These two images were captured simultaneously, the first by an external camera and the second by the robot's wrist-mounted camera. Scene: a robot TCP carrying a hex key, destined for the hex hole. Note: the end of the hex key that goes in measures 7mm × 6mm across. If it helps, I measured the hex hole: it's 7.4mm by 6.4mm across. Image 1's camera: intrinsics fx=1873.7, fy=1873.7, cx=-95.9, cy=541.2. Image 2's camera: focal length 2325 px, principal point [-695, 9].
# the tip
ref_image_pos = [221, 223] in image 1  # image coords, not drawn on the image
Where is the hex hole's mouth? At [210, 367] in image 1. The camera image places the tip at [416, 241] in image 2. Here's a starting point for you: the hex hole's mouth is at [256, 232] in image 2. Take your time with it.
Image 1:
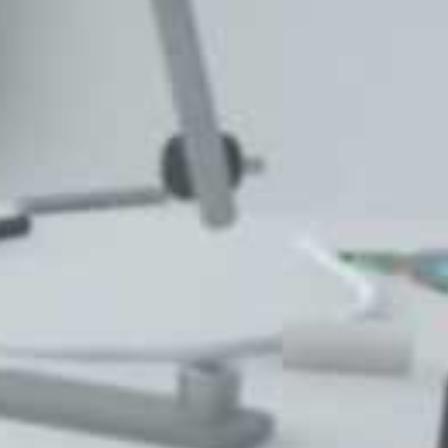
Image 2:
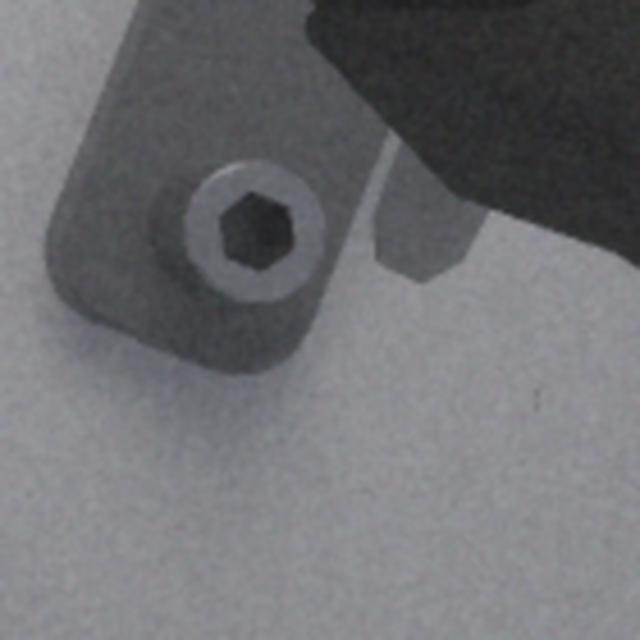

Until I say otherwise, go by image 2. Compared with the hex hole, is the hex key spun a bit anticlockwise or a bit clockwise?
clockwise
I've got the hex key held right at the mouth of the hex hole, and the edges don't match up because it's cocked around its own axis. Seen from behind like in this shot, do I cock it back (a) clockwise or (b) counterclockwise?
b
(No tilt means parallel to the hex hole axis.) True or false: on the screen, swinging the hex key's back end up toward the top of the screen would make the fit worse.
True
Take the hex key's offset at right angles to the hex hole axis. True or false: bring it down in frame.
True
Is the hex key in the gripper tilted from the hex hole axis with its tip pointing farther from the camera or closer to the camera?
farther
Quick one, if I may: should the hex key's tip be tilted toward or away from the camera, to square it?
Toward
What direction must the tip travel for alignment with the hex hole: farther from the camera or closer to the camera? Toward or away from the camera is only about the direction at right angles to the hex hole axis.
closer
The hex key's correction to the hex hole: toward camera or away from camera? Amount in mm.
Toward camera, 1.0 mm.
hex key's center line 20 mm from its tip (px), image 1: [199, 128]
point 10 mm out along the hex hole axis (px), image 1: [215, 317]
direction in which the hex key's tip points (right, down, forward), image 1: [0.29, 0.79, 0.54]
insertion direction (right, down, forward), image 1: [-0.04, 0.95, 0.31]
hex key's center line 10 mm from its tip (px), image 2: [431, 207]
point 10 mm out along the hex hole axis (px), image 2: [304, 237]
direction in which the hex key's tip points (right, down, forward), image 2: [0.31, 0.34, 0.89]
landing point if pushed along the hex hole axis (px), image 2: [268, 225]
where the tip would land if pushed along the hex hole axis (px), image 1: [207, 366]
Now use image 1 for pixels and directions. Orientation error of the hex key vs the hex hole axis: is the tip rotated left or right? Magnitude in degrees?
16° right
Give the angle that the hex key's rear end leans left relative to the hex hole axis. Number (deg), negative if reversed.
16
